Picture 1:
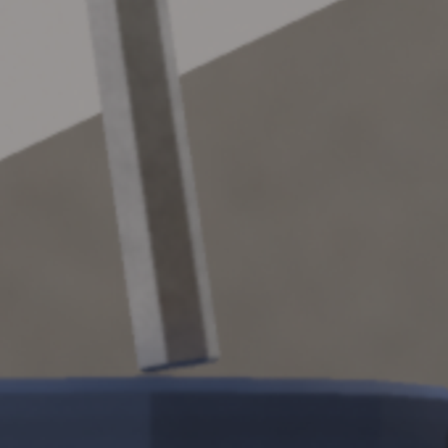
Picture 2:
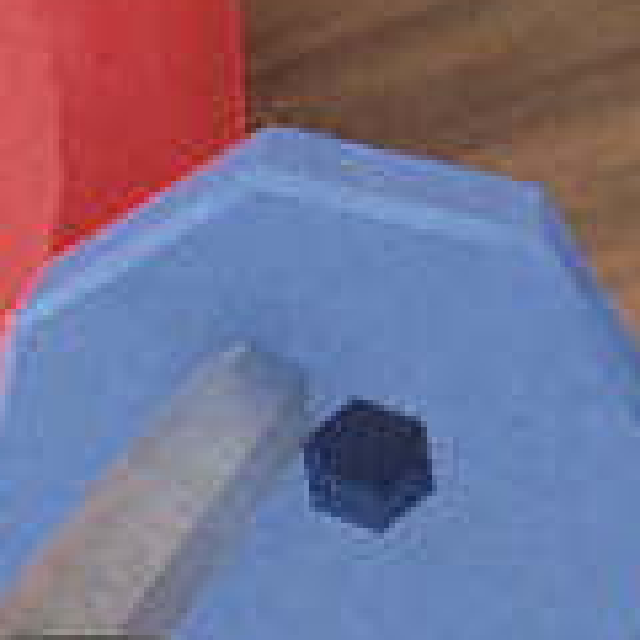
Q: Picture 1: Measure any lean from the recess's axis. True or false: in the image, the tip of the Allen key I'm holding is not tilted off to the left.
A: True

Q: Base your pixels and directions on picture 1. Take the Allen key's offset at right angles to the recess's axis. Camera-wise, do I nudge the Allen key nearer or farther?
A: nearer

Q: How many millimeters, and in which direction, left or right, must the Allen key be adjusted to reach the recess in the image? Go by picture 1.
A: 4.7 mm, right

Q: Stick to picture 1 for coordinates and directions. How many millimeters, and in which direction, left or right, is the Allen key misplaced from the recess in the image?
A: 4.7 mm, left
